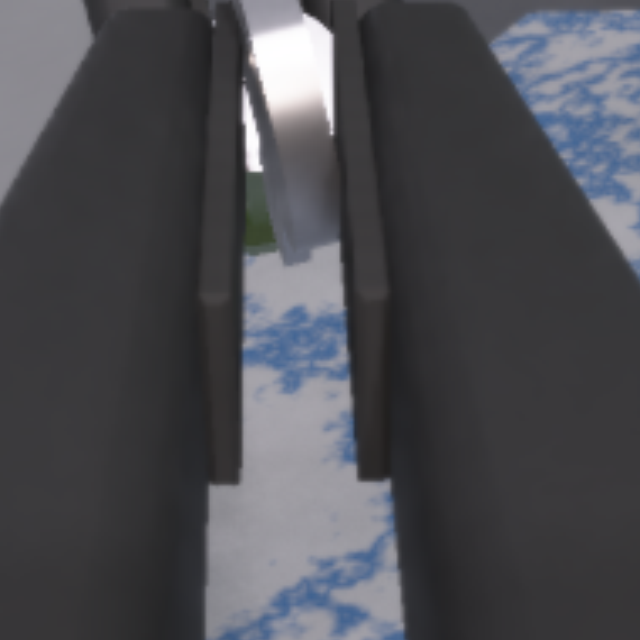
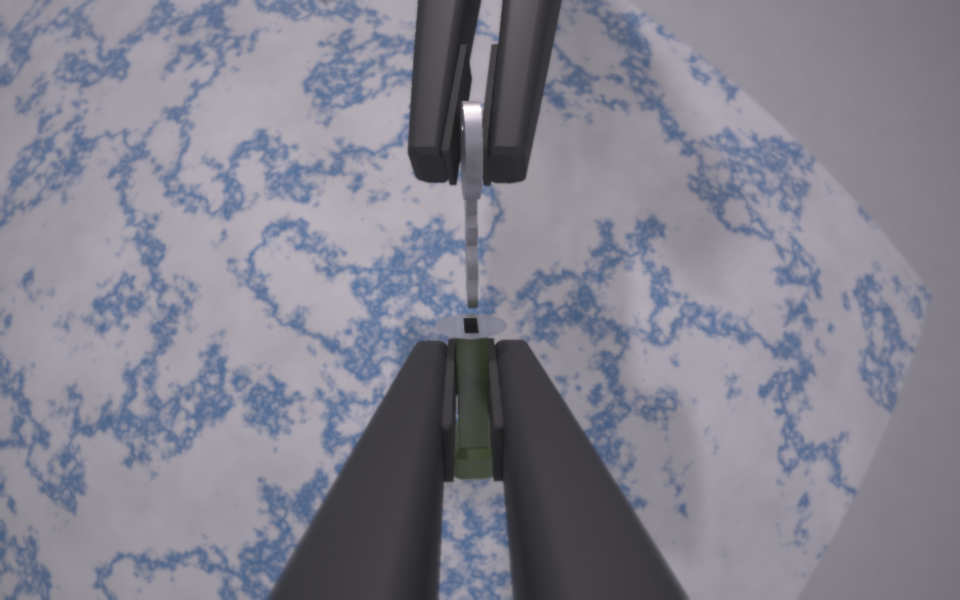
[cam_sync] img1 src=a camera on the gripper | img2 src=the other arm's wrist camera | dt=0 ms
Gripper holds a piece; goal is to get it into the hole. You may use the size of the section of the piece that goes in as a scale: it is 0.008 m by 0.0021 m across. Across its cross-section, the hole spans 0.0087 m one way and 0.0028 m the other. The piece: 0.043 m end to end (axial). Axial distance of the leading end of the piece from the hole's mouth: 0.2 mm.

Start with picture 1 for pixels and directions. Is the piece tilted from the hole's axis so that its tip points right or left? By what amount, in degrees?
right, 1°
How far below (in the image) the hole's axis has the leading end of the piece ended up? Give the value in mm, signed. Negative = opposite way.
11.3
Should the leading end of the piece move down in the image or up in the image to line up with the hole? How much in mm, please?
up, 11.3 mm
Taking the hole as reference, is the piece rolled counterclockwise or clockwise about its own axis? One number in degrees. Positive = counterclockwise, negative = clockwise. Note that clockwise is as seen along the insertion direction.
2
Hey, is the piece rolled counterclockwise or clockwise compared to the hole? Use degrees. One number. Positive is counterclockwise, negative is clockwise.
2
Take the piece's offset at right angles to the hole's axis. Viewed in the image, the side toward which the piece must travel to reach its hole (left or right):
Left
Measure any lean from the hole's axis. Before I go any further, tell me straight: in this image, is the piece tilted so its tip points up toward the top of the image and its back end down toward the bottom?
No
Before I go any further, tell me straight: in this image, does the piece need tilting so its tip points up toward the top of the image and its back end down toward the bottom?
Yes
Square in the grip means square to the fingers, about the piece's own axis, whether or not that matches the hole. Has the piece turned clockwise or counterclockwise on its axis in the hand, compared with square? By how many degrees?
counterclockwise, 13°
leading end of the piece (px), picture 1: x=285, y=224
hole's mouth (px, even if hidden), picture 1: x=264, y=87
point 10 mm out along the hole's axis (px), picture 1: x=263, y=50
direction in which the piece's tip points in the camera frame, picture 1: [-0.02, 0.44, 0.90]
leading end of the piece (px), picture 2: x=472, y=306
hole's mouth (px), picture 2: x=471, y=325
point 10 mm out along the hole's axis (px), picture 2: x=470, y=275
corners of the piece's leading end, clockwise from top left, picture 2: x=467, y=304, x=476, y=304, x=477, y=308, x=467, y=308
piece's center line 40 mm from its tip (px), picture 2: x=470, y=116
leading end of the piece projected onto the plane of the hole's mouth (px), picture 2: x=472, y=307
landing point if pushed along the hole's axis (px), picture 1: x=285, y=225
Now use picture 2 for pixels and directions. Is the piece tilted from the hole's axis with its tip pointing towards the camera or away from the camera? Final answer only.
away
